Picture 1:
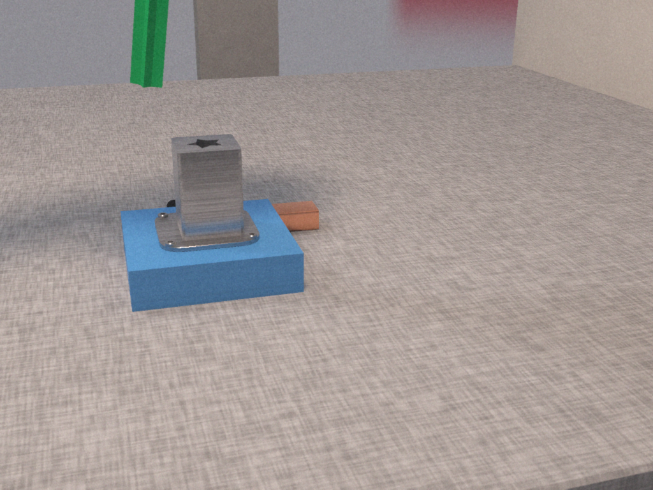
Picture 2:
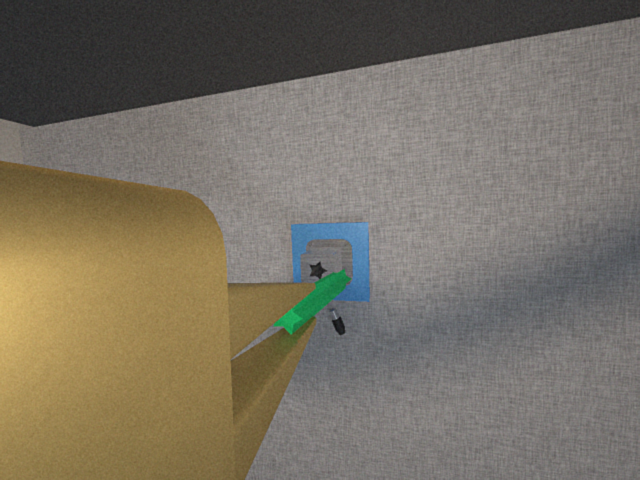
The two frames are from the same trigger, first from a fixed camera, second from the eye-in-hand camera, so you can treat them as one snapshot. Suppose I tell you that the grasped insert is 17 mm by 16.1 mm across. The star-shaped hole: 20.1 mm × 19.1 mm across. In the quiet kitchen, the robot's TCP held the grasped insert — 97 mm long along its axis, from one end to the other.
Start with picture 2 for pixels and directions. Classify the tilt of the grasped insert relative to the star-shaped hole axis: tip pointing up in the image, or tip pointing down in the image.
Down
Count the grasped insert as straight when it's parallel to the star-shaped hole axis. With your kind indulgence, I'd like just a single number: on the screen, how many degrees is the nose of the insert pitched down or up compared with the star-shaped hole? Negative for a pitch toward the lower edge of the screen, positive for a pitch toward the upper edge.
-3°
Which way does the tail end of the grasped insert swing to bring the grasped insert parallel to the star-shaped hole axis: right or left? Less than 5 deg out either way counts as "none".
Right
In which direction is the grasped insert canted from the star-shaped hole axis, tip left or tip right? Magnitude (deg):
Right, 8 deg
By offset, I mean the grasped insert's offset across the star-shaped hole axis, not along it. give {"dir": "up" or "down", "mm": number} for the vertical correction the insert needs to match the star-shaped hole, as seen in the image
{"dir": "down", "mm": 3}
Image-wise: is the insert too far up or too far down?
Too far up
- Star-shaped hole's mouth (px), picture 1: (205, 143)
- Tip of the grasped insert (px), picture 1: (147, 84)
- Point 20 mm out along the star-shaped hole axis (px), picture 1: (203, 107)
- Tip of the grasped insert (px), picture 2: (341, 278)
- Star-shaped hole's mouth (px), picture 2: (317, 270)
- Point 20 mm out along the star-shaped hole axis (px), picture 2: (312, 275)
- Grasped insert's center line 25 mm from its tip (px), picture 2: (332, 284)
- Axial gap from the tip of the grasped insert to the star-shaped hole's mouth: 34 mm
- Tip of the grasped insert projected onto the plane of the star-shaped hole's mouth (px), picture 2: (346, 269)
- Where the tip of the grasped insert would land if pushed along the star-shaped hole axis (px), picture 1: (152, 147)
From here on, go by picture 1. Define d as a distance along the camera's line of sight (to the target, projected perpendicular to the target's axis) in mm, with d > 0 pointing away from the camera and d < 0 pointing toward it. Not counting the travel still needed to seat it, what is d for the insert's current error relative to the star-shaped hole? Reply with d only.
-4
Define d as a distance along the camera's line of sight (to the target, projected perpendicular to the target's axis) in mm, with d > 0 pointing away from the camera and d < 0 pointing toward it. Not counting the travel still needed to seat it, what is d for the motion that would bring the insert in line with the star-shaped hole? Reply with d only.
4
